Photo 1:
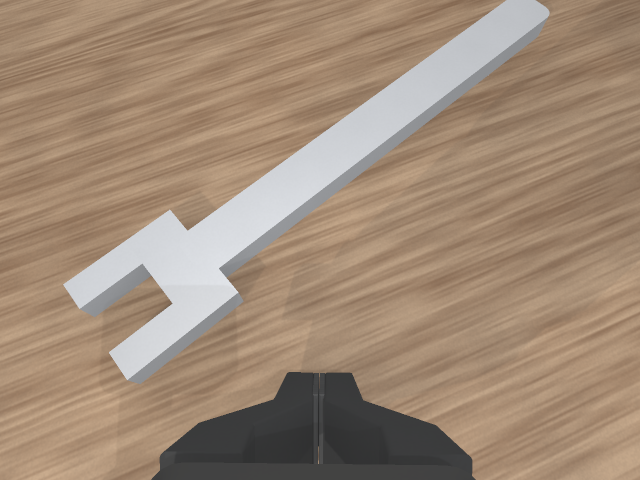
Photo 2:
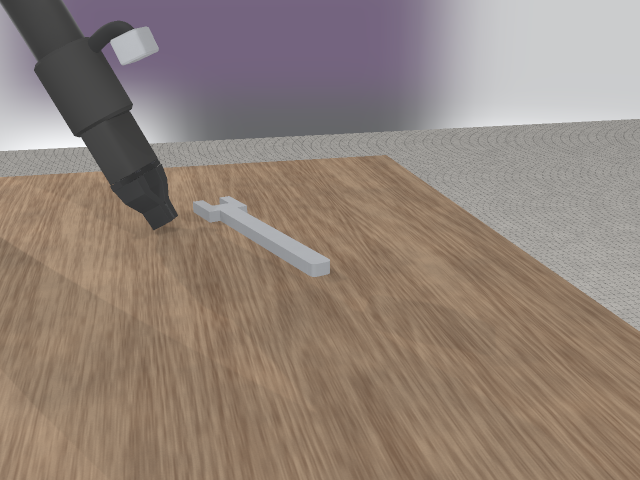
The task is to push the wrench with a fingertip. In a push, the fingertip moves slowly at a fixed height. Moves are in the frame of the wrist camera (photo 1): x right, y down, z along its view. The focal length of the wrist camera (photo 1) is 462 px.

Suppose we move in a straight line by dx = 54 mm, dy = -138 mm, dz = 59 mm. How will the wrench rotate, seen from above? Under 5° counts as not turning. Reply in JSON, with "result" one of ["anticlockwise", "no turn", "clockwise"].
{"result": "anticlockwise"}

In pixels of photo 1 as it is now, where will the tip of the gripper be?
[444, 35]

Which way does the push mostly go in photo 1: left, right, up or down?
up
